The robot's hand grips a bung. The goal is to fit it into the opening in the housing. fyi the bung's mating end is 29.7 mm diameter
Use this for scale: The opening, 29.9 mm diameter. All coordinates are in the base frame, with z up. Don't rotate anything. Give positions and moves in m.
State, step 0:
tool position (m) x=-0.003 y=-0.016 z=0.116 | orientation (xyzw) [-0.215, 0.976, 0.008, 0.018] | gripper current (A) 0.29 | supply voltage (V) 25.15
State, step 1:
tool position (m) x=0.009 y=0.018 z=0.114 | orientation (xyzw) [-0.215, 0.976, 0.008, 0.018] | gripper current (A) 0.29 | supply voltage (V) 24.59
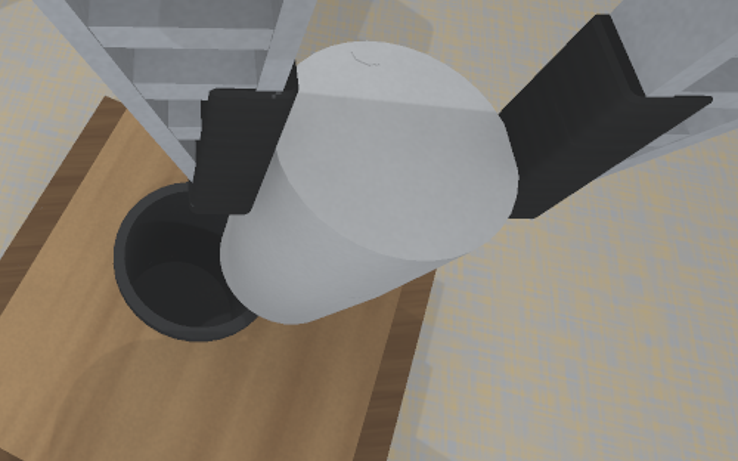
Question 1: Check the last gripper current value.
0.29 A
